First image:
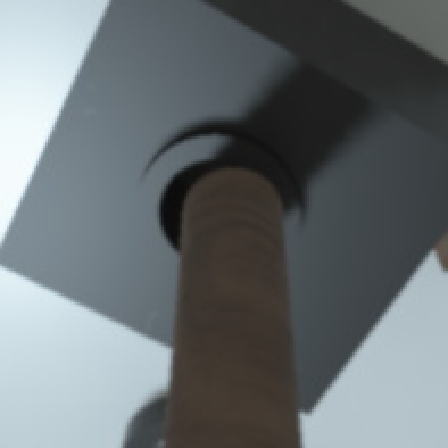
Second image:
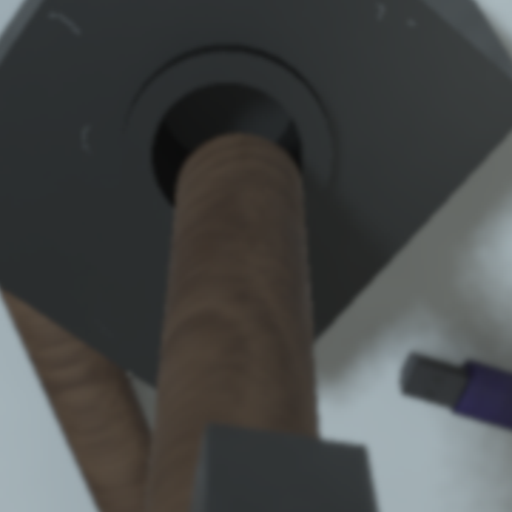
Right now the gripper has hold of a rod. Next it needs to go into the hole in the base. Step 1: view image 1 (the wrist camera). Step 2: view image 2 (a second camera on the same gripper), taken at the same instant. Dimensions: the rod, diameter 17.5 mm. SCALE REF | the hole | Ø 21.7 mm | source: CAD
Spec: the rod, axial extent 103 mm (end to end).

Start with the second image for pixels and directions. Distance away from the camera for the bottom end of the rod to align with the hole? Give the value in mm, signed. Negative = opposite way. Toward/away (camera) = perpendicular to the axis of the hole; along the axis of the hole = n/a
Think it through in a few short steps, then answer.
The second image: tip at [239, 193], hole at [227, 158]
The first image: tip at [233, 215], hole at [217, 215]
Let g be the gap along the axis, d the offset away from the second image's camera, and s the offset to the right in the second image
s ≈ 1.8 mm
In the second image it looks 4.8 mm out along the axis: 0.35 g + 0.94 d - 0.01 s = 4.8
In the first image it looks -0.5 mm out along the axis: 0.43 g - 0.29 d - 0.85 s = -0.5
Solving: g = 4.7 mm, d = 3.4 mm
=> -3.4

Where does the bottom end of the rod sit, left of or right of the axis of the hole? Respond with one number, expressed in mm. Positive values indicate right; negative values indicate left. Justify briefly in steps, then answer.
Tip at [239, 193], hole at [227, 158]
Gap along the axis ≈ 4.6 mm
Pushed straight in, it lands at [239, 181]
Its miss has a component of 12.3 px right
Scale that way ≈ 7.0 px/mm
Offset = 12.3 / 7.0 = 1.8 mm
=> 1.8

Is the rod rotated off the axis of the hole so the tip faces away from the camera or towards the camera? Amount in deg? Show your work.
Tip at [239, 193]
50 mm back along its center line: [237, 390]
If it were straight, that would be at [243, 369]
The difference has a component of 21.5 px away from the camera
At about 7.96 px/mm, that's 21.5 / 7.96 = 2.7 mm
Its back end leans asin(2.7 / 50) = 3° that way, so its tip points towards the camera
=> Towards, 3 degrees
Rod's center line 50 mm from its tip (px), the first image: [233, 373]
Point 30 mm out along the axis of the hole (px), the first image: [204, 297]
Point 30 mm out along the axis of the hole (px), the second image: [227, 245]
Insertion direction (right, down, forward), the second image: [-0.01, -0.56, 0.83]
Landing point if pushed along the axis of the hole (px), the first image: [234, 204]

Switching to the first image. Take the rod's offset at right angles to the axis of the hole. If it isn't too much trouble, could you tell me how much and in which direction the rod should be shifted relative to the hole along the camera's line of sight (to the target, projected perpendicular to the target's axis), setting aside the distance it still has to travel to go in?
2.7 mm away from the camera
